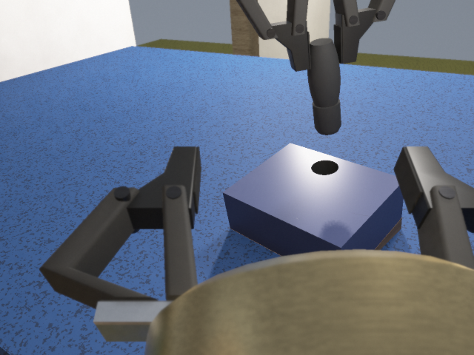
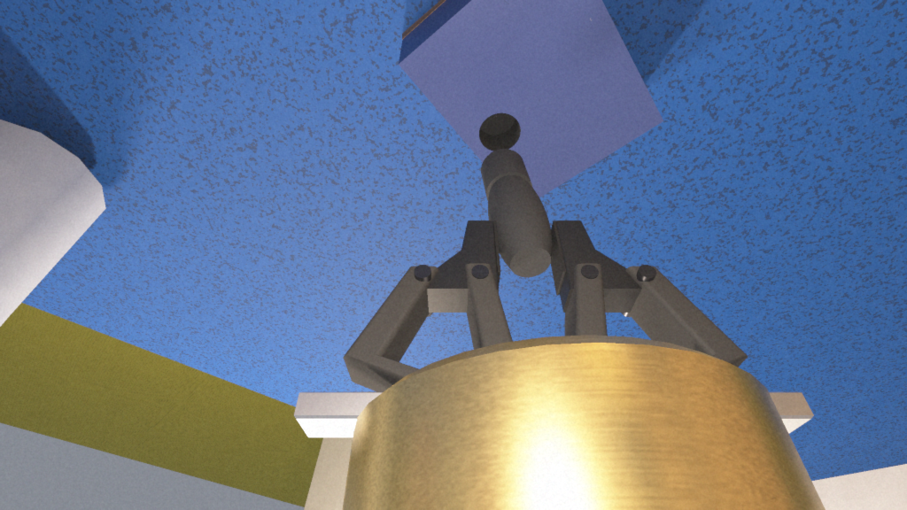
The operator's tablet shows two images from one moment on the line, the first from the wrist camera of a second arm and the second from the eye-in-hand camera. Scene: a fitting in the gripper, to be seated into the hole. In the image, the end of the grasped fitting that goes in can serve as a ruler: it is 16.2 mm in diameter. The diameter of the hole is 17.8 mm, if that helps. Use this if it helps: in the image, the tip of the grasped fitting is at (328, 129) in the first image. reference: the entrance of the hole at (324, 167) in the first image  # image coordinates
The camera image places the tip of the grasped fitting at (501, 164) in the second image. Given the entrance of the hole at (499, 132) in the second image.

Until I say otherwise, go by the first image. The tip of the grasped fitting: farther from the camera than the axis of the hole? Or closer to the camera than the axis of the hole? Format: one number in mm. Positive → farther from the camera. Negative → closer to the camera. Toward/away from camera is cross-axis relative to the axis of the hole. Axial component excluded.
-1
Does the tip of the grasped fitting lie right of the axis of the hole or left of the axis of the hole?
right
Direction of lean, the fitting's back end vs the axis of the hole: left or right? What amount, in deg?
2.4 deg left
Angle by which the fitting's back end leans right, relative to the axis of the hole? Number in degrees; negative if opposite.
-2.4
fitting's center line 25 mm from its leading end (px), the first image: (325, 92)
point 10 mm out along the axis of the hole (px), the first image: (324, 154)
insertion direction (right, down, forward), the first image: [0.15, 0.82, 0.56]
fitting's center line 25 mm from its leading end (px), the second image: (512, 202)
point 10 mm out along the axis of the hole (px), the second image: (502, 144)
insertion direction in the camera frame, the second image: [-0.03, -0.66, 0.75]
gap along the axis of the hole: 28 mm
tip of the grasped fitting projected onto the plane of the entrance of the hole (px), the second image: (493, 130)
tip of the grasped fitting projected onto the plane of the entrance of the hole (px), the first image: (329, 167)
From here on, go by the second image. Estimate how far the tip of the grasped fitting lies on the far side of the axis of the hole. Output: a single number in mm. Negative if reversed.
-2
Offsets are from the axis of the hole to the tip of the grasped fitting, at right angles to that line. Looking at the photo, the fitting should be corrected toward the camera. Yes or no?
No
